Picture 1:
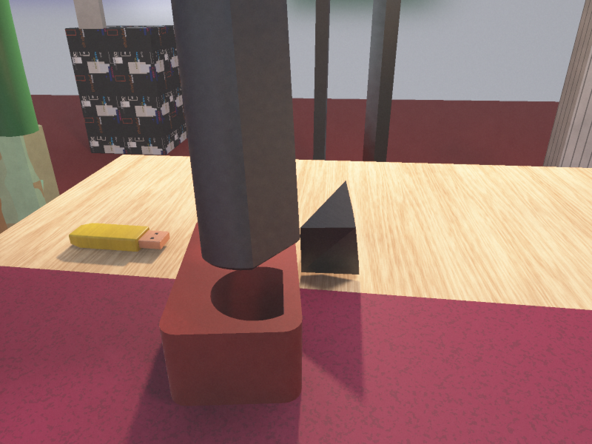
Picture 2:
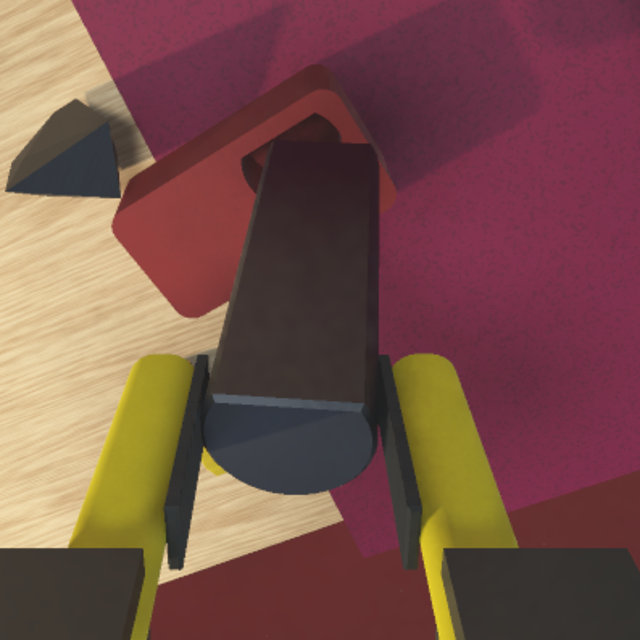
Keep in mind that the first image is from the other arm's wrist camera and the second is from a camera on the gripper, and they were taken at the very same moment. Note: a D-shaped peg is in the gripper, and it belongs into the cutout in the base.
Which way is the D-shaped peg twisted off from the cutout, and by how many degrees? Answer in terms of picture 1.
Clockwise, 32°

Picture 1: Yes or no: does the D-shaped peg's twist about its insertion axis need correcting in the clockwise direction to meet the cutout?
No

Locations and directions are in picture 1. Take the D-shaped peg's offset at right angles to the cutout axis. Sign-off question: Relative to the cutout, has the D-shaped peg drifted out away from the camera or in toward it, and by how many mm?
In toward the camera, 8 mm

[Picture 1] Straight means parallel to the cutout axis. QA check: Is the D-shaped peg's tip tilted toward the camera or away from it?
The tip is tilted 10° toward the camera.

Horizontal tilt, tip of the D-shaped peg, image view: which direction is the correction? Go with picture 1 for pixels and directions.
Left
